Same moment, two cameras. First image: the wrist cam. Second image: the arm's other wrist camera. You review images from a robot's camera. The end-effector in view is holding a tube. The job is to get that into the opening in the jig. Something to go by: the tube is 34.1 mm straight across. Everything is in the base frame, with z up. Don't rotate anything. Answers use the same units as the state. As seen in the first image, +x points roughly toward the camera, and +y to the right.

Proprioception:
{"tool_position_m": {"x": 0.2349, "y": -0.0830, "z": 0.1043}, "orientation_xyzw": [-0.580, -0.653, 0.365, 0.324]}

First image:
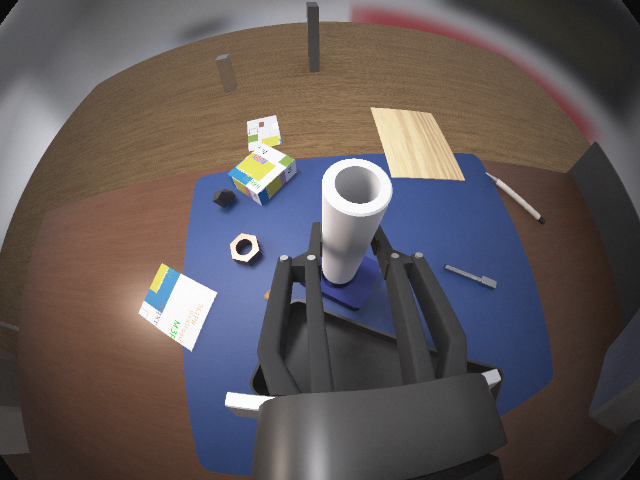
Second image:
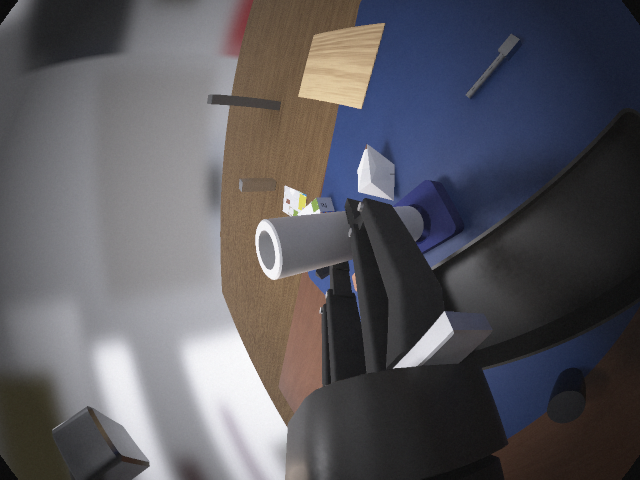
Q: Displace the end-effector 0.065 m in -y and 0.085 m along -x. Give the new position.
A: {"x": 0.1499, "y": -0.1480, "z": 0.1043}

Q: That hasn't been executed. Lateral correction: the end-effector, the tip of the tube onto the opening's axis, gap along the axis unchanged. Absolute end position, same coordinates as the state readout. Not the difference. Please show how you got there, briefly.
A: Now at {"x": 0.2349, "y": -0.0830, "z": 0.1043}
Move by {"x": 0.0014, "y": 0.0002, "z": 0.0000}
x: 0.2349 + 0.0014 = 0.2363
y: -0.0830 + 0.0002 = -0.0828
z: 0.1043 + 0.0000 = 0.1043
=> {"x": 0.2363, "y": -0.0828, "z": 0.1043}
